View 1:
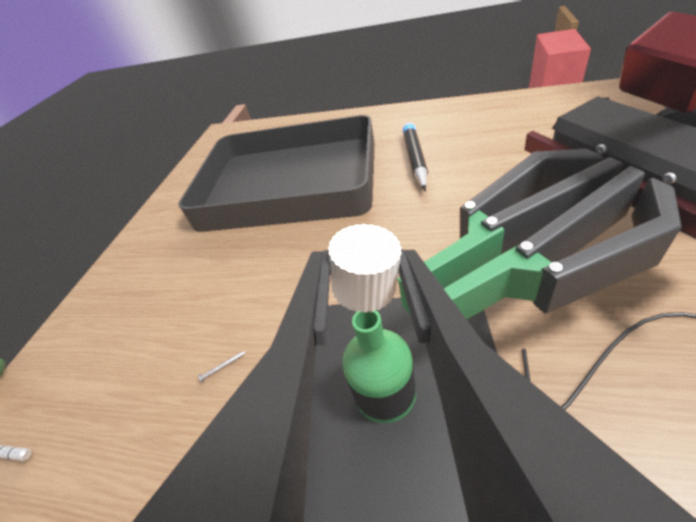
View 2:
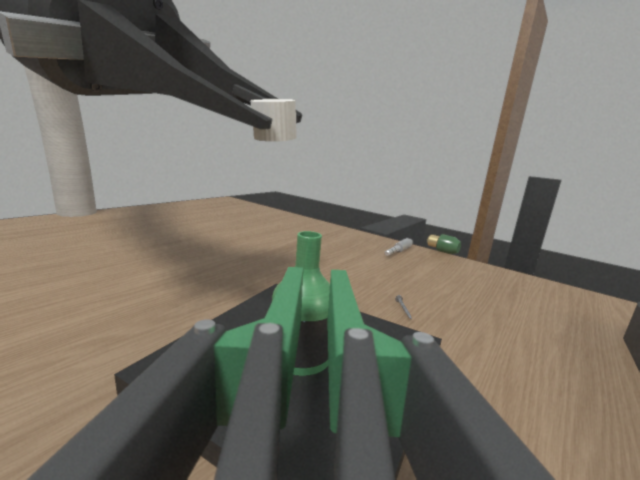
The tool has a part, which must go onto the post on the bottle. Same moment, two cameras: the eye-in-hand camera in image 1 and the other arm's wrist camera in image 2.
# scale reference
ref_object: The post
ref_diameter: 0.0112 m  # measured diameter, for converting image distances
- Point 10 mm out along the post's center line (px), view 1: [362, 304]
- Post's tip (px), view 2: [309, 234]
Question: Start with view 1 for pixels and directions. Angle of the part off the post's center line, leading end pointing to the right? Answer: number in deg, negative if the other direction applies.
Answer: -10
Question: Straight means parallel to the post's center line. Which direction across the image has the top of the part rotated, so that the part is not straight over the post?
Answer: Right
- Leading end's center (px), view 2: [275, 138]
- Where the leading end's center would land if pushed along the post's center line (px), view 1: [381, 358]
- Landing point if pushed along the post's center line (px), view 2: [272, 228]
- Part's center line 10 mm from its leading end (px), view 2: [273, 113]
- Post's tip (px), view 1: [366, 319]
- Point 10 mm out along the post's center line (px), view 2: [311, 212]
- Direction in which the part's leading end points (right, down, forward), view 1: [0.01, 0.70, 0.71]
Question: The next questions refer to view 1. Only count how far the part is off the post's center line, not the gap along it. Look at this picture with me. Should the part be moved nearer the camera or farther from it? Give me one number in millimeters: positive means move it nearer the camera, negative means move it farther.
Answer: -18.1 mm
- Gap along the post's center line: 4.06 cm
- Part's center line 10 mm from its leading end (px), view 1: [364, 261]
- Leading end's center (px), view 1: [363, 286]
